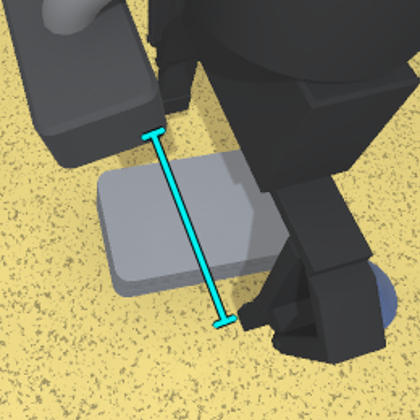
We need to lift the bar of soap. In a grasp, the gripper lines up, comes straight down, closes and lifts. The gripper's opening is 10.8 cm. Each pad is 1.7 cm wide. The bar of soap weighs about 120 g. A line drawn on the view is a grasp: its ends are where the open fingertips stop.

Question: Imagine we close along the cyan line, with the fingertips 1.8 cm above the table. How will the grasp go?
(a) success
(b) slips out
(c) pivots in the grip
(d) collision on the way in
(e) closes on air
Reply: a
